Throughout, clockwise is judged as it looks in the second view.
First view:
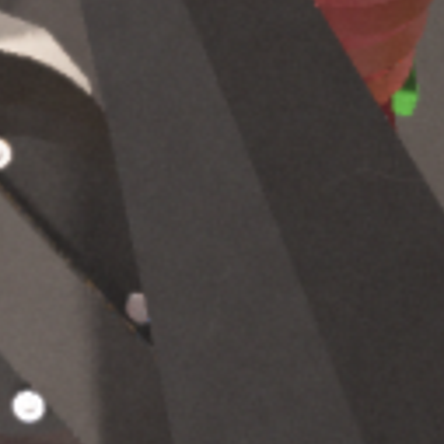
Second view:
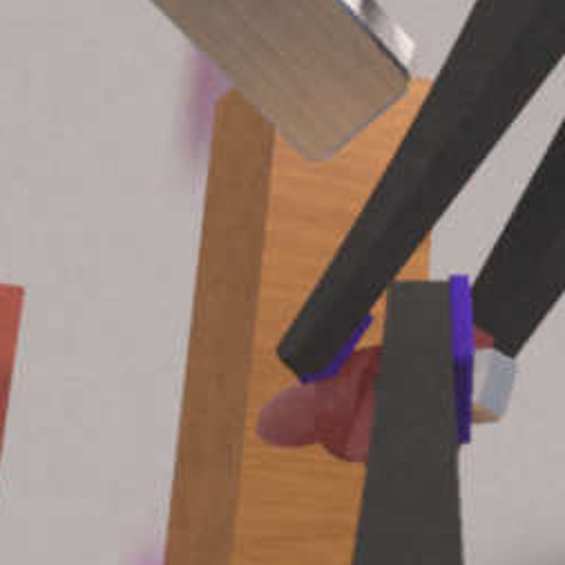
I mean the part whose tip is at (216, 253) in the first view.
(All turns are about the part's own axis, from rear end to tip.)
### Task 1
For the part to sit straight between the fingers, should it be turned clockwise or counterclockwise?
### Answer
clockwise
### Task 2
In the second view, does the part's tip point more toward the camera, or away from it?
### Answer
toward
